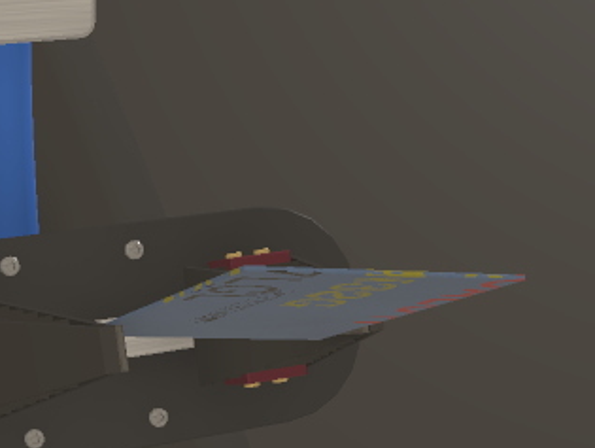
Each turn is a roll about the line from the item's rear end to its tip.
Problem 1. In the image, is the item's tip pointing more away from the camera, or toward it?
Toward
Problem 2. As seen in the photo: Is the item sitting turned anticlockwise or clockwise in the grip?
Clockwise
